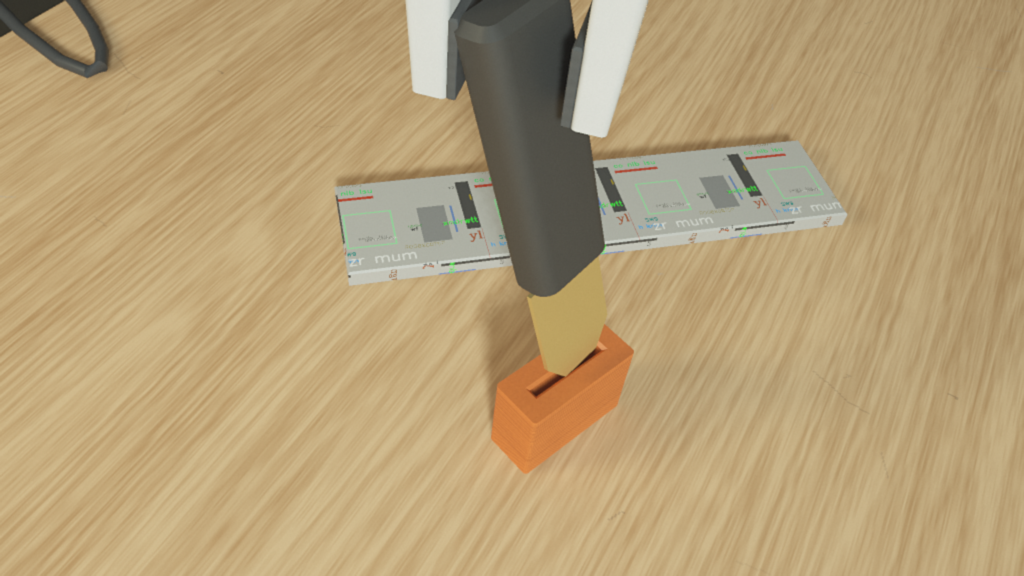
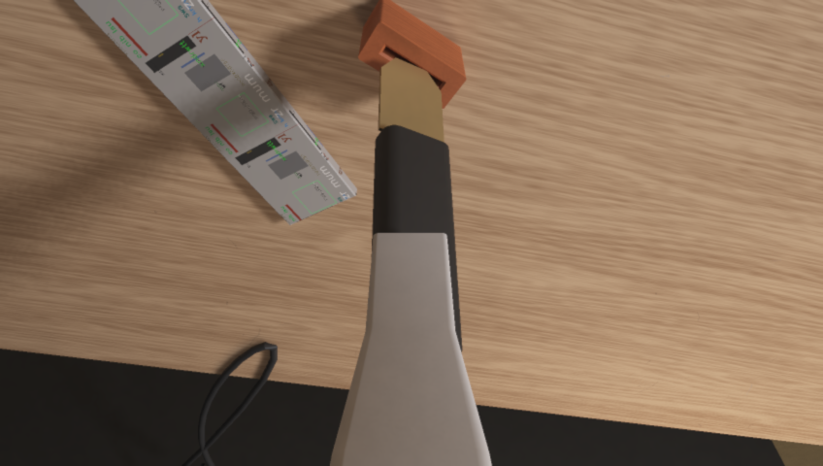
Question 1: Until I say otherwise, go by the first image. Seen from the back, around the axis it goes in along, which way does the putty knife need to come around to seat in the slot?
Clockwise
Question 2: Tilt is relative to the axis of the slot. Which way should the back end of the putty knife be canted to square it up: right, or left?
It should be canted right.
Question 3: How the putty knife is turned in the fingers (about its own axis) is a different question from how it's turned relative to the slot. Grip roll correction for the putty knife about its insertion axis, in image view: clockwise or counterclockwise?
counterclockwise
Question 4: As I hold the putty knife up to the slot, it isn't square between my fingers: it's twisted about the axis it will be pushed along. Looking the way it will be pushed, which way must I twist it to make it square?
Counterclockwise
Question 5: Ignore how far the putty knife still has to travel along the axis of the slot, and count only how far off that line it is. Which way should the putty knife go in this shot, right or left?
It should go left.
